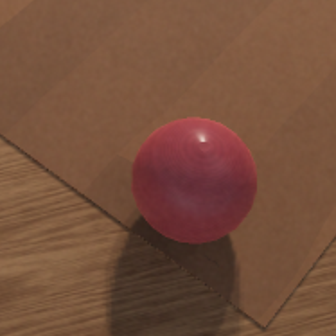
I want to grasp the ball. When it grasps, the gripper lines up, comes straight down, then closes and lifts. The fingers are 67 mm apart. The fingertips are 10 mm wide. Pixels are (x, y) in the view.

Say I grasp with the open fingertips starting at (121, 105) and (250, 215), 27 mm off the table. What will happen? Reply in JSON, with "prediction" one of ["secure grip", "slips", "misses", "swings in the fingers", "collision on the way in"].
{"prediction": "secure grip"}
